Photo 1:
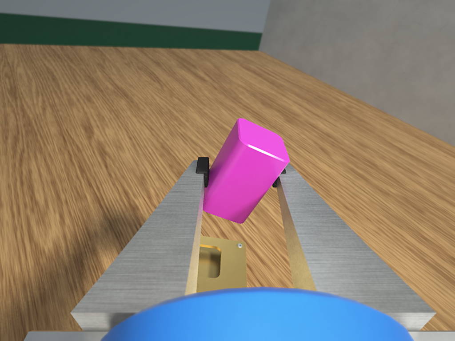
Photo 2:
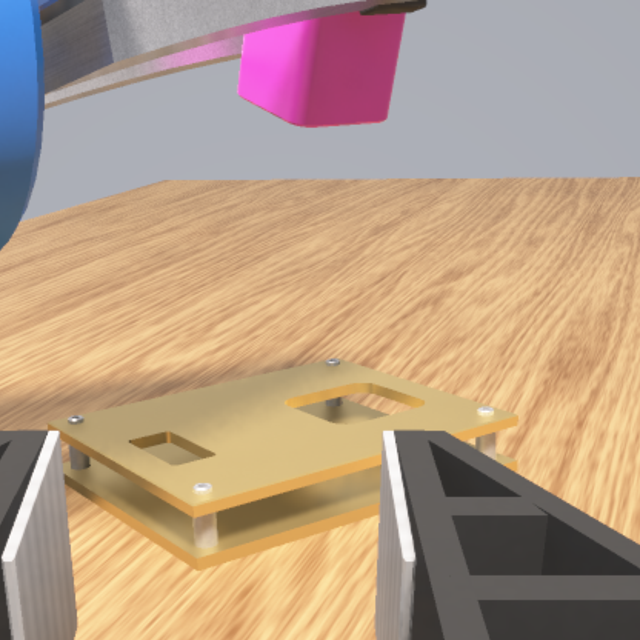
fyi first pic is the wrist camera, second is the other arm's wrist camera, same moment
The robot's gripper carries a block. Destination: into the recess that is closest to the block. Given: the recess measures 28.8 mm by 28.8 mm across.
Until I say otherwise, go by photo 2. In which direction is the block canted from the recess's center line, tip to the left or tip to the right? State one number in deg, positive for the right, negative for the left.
-11
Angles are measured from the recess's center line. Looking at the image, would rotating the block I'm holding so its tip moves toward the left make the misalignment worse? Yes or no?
Yes
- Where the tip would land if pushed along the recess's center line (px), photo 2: (323, 414)
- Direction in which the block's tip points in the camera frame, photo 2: [-0.13, 0.86, 0.49]
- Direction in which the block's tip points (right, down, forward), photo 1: [-0.44, 0.73, 0.51]
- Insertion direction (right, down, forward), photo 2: [0.05, 0.95, 0.30]
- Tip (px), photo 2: (311, 107)
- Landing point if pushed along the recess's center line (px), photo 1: (205, 274)
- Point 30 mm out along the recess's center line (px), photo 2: (350, 287)
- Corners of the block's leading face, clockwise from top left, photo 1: (203, 179), (241, 194), (243, 225), (199, 210)
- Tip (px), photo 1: (222, 201)
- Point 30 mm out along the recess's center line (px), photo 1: (208, 234)
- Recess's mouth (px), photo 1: (202, 259)
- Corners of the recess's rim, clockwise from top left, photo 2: (276, 401), (364, 380), (433, 403), (342, 427)
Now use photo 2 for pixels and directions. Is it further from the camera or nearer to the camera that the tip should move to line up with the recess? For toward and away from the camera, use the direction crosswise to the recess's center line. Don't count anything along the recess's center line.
Further
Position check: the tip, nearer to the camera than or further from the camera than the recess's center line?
Nearer
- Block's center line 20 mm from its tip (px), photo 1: (238, 176)
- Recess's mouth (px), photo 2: (354, 402)
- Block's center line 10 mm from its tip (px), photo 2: (318, 64)
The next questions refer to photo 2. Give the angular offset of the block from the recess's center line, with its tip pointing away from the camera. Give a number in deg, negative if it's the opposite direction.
12
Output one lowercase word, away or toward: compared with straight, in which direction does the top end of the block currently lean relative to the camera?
toward
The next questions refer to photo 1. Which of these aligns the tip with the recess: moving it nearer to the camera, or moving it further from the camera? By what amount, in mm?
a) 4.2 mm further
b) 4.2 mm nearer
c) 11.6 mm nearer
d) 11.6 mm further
d
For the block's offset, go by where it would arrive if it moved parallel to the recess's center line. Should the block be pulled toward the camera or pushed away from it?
pushed
